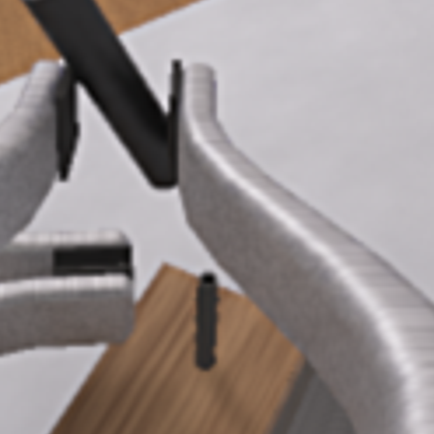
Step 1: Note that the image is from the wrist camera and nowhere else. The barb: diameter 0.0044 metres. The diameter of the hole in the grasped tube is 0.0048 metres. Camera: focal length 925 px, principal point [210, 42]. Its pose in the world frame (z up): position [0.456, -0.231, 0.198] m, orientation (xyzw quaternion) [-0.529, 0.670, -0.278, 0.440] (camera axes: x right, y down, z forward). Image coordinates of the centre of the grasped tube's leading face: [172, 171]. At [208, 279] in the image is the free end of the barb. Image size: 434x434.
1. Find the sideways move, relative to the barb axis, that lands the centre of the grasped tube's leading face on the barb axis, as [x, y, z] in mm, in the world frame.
[-4.0, -5.6, -2.6]
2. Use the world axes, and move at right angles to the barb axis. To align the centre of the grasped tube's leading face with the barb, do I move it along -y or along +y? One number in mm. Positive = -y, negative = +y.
+5.6
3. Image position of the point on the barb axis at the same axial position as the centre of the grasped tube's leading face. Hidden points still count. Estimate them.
[211, 189]
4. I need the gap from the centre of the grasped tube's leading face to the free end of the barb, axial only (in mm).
22.7
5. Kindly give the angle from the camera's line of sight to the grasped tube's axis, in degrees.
50
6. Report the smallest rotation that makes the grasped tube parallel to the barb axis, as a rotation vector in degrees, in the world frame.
[25, -3, 4]
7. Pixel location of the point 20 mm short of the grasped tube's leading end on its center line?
[115, 85]
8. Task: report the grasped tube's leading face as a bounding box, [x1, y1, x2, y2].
[148, 150, 196, 192]
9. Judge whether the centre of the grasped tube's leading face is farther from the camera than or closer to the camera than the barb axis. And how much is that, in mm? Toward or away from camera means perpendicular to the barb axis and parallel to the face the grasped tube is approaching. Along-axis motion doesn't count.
3.8 mm farther
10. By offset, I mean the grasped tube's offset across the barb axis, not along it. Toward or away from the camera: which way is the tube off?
Away from the camera
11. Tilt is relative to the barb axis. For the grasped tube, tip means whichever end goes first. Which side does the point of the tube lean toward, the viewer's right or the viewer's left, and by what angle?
The viewer's right, 25°
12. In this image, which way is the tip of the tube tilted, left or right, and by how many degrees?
Right, 25 degrees
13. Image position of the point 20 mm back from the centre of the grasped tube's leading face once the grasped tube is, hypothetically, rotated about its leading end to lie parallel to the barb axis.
[172, 76]
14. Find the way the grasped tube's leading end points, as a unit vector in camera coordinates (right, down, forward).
[0.40, 0.72, 0.56]
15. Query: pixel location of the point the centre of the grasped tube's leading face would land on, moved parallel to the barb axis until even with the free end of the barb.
[172, 260]
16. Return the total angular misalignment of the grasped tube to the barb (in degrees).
25
